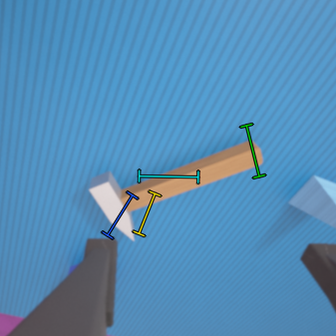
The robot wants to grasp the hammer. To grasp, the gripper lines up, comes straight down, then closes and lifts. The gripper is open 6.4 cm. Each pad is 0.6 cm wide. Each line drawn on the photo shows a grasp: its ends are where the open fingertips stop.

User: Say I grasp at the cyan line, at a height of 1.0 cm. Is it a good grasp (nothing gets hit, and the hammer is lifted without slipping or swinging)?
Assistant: No
